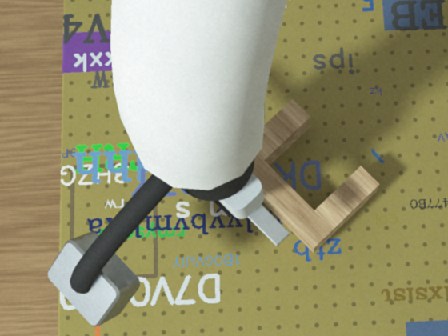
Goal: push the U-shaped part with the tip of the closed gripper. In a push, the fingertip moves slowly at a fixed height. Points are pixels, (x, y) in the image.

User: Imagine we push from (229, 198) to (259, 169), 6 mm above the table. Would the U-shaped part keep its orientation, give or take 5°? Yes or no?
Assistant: No
